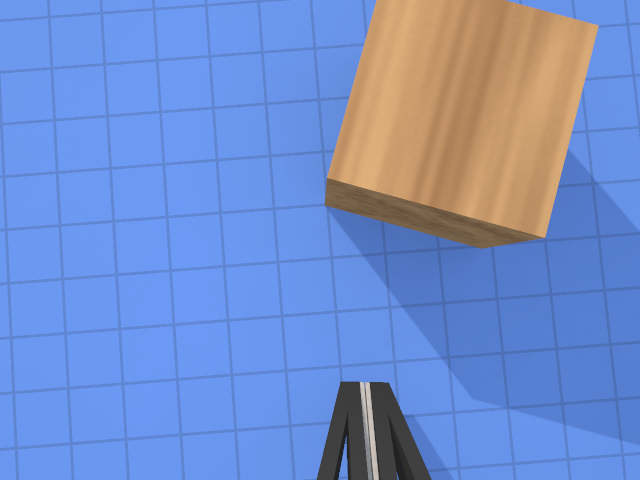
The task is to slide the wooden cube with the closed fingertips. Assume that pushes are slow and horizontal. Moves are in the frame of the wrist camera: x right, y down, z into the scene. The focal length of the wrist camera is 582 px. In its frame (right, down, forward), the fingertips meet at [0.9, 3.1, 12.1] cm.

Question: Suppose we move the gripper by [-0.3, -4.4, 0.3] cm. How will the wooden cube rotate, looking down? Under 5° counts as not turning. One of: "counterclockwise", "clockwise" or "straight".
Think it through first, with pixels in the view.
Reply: The push goes from [364, 390] to [350, 176].
In the view, it goes mostly up.
The center of mass is at [440, 129]. Projected to the push's height, it's at [428, 143].
The push's line passes left of the center of mass.
Pushing up, left of the center of mass, turns it clockwise.
Answer: clockwise

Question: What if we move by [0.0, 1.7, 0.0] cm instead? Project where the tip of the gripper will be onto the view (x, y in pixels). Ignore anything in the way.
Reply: [364, 473]

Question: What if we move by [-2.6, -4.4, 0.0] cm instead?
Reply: [236, 178]
